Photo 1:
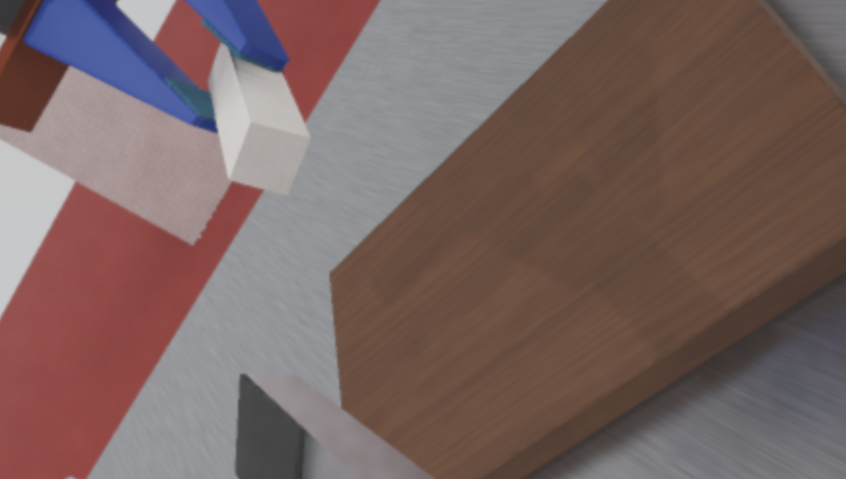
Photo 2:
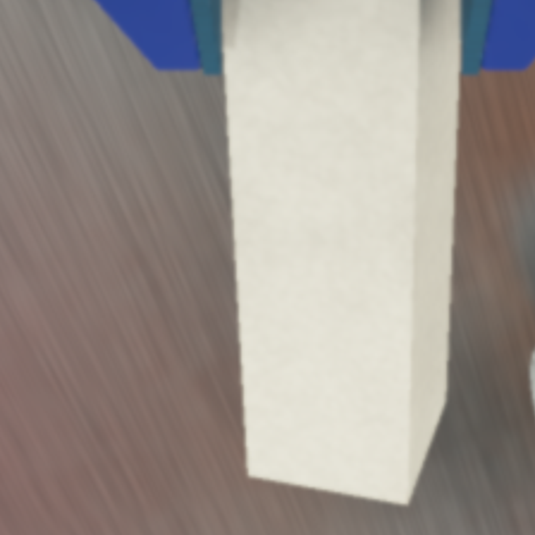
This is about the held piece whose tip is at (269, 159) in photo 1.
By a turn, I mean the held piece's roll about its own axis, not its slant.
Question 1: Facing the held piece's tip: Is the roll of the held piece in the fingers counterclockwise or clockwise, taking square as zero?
Counterclockwise
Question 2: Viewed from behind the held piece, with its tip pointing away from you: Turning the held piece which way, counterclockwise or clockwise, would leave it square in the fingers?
Counterclockwise
